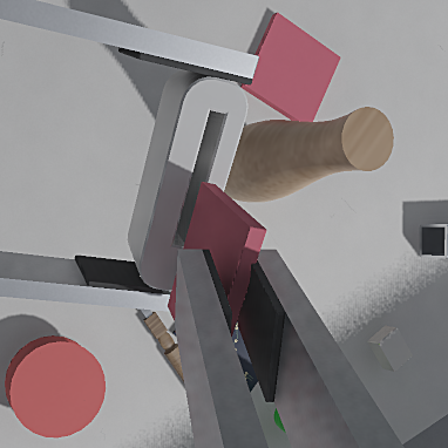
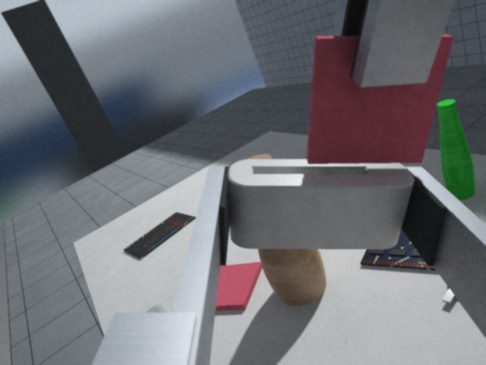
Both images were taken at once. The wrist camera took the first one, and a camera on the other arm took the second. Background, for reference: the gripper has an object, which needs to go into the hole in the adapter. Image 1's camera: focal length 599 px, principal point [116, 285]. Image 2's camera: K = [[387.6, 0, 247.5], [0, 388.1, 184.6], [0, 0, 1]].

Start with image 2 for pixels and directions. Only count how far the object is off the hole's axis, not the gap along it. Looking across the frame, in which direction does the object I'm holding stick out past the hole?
To the right.

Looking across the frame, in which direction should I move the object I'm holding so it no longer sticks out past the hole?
To the left.

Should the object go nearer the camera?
Yes

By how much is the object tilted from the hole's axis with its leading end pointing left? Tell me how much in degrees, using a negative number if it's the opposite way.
-1

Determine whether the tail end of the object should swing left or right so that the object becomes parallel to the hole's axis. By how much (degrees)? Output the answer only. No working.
1° right

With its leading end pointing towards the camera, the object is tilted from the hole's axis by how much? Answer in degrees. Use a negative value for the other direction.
0

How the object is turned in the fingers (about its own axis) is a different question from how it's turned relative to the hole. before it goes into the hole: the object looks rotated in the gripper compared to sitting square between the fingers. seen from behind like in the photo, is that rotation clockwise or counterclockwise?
clockwise

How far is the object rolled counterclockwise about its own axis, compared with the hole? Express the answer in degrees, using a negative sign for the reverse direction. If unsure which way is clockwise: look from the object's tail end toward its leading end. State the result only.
0

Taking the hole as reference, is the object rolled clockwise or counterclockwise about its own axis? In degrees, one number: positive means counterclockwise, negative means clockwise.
0
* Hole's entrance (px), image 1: [198, 182]
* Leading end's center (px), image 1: [190, 247]
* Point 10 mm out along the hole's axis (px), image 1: [206, 190]
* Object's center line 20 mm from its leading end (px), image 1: [206, 270]
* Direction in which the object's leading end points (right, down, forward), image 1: [-0.13, -0.40, 0.91]
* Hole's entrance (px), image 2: [309, 170]
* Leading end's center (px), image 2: [363, 161]
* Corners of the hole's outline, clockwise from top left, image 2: [253, 166], [365, 167], [368, 173], [253, 173]
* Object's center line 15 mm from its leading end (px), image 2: [369, 124]
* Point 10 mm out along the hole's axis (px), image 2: [312, 146]
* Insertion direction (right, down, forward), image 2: [0.00, 0.85, 0.53]
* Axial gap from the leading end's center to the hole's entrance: 2.7 mm
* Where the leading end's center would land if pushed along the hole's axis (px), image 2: [362, 167]
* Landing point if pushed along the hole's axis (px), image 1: [188, 244]

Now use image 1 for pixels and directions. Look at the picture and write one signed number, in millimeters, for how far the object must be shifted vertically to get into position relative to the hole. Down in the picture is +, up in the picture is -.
-20.8 mm

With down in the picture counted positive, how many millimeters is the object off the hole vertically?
20.8 mm
